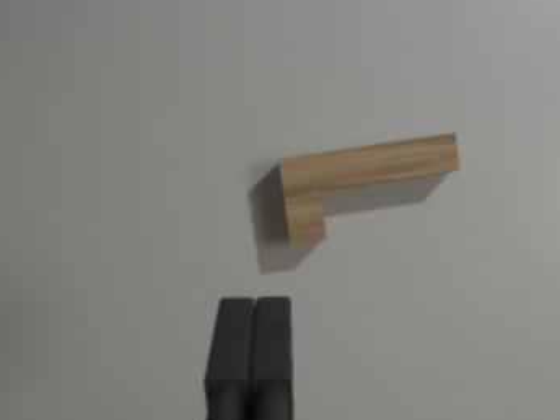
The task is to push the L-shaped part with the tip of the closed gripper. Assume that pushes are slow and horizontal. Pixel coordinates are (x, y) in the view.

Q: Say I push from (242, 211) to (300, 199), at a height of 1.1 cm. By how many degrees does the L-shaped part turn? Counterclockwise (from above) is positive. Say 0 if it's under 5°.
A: 0
